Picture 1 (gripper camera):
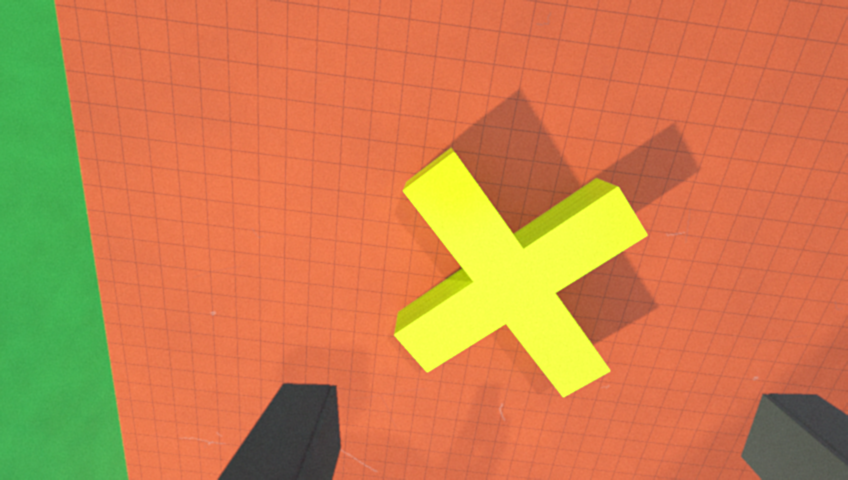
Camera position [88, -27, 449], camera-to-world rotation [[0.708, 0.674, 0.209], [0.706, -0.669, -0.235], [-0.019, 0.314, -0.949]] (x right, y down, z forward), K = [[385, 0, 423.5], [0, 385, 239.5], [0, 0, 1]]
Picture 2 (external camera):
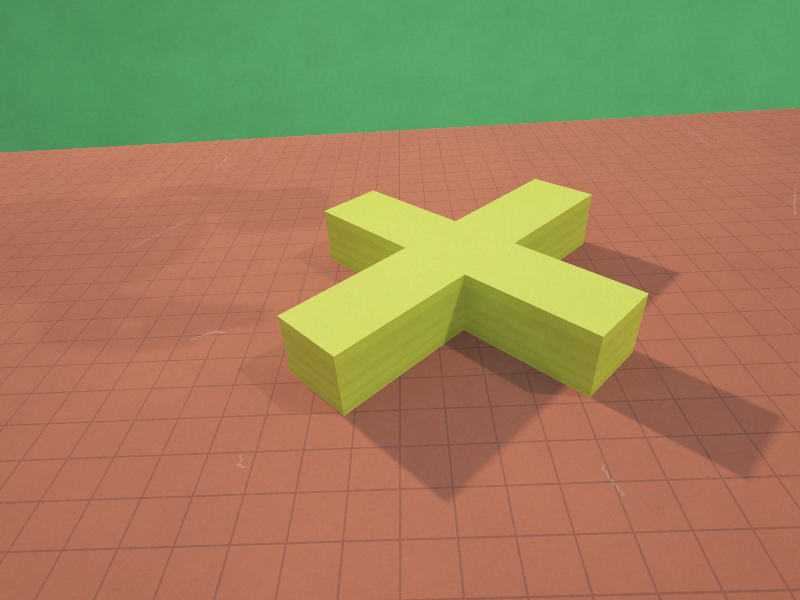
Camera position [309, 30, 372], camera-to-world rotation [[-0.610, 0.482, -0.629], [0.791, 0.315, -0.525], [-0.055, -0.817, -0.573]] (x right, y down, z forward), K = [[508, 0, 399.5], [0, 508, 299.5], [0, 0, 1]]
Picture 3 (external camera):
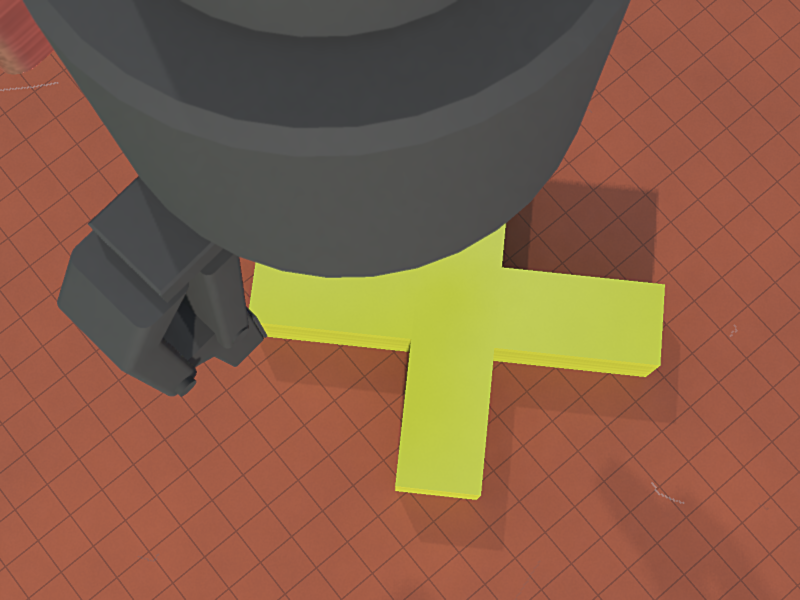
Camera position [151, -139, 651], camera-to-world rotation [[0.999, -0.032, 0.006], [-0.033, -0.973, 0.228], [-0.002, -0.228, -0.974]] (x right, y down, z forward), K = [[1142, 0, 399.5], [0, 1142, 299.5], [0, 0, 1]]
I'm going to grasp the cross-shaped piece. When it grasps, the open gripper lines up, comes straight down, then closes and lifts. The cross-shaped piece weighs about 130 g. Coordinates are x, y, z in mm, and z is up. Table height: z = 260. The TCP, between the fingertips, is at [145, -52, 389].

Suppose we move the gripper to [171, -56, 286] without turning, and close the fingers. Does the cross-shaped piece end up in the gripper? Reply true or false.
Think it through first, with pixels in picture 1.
Open fingertips: [426, 289] and [597, 292]
Their height above the table: 26 mm
Way in: clear.
Between the pads: nothing. They close 2 mm short of it.
Answer: false
